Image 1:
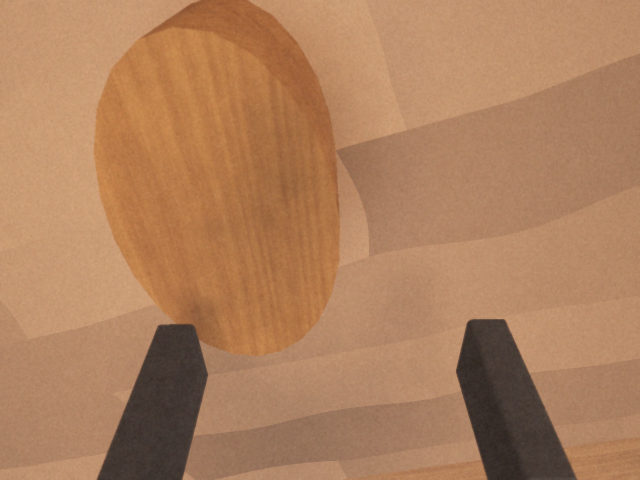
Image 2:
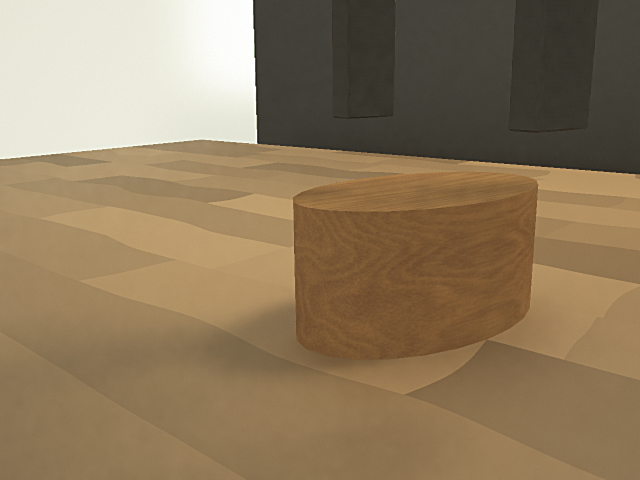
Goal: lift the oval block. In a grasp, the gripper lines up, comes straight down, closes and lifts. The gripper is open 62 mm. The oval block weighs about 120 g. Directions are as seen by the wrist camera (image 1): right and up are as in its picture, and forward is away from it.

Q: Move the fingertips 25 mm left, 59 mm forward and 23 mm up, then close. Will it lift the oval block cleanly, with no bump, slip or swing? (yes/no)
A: yes

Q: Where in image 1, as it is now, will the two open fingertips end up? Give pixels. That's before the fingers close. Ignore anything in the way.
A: [177, 249] and [343, 246]
